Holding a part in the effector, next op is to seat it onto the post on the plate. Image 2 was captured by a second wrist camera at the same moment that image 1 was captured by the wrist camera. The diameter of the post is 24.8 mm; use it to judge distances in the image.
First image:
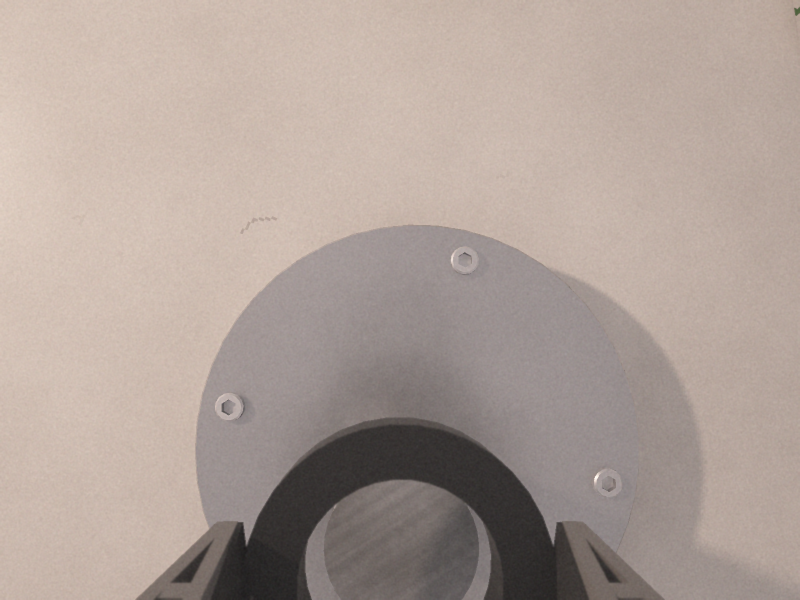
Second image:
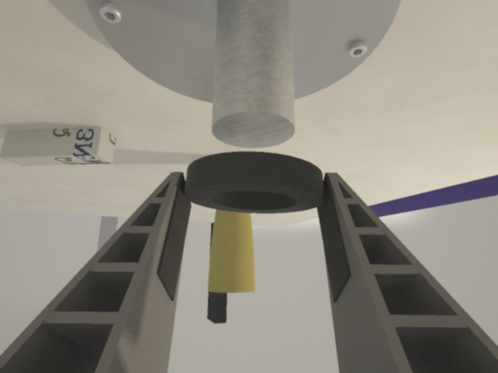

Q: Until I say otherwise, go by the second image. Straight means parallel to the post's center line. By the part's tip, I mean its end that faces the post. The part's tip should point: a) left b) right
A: a
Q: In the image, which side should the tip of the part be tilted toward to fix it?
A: Left
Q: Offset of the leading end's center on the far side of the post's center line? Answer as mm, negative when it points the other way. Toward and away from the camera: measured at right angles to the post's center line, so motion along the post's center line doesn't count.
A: +3
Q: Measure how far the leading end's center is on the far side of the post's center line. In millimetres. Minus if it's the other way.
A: +3
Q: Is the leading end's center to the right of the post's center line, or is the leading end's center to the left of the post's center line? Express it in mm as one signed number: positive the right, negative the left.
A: 0
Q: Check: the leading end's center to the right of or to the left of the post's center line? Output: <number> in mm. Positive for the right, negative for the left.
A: 0
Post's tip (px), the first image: [401, 548]
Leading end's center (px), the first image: [398, 561]
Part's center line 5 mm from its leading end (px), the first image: [400, 576]
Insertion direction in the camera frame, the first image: [0.00, 0.08, 1.00]
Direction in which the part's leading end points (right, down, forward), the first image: [-0.04, 0.08, 1.00]
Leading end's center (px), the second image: [254, 175]
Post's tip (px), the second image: [253, 132]
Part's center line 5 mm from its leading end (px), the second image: [253, 192]
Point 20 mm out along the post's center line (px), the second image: [253, 197]
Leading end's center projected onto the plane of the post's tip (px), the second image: [254, 136]
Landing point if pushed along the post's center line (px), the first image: [398, 531]
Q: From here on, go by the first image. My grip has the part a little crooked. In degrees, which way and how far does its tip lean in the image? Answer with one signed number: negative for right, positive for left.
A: 2°
